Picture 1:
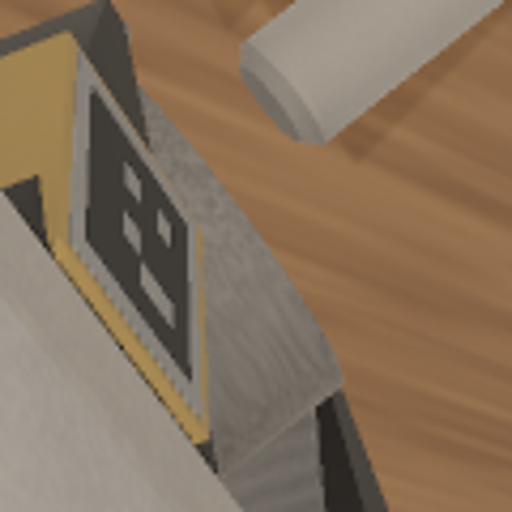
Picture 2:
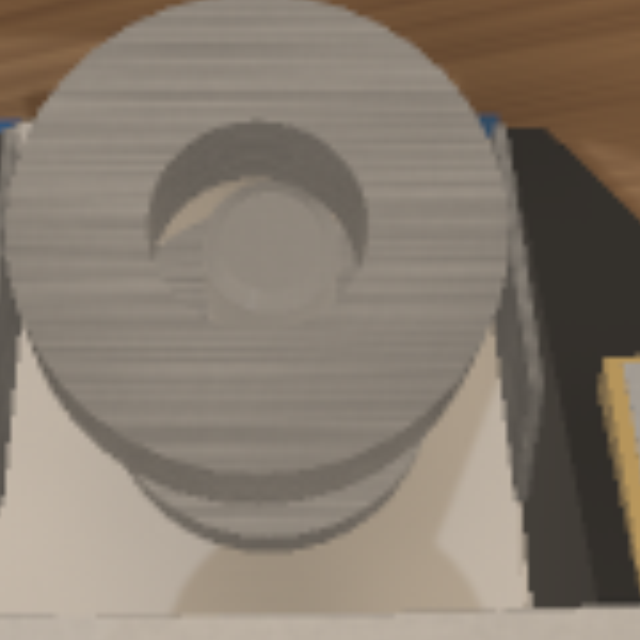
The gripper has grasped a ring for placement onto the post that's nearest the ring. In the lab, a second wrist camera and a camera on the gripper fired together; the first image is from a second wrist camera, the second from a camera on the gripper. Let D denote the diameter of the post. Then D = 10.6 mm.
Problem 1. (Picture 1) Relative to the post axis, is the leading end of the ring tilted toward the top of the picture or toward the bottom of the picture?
down
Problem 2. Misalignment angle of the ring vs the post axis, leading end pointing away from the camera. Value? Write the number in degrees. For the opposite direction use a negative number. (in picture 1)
0
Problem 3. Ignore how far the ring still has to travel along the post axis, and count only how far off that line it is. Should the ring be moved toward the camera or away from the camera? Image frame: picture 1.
away from the camera
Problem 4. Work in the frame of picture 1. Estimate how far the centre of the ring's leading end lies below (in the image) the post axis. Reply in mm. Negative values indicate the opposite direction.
4
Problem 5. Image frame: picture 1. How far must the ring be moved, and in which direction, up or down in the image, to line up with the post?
4 mm up
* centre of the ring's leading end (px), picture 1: (214, 216)
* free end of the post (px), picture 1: (269, 104)
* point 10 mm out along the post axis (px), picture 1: (173, 179)
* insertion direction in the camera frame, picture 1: [0.78, -0.61, 0.12]
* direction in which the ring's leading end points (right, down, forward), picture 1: [0.80, -0.59, 0.12]
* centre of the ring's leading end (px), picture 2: (254, 275)
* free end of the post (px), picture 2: (271, 241)
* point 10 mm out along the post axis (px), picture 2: (271, 201)
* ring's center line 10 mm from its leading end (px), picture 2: (257, 231)
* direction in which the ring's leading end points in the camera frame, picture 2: [-0.02, 0.36, 0.93]
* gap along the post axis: 10 mm
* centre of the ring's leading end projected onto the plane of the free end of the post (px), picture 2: (255, 309)
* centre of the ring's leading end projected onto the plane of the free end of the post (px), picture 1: (308, 141)
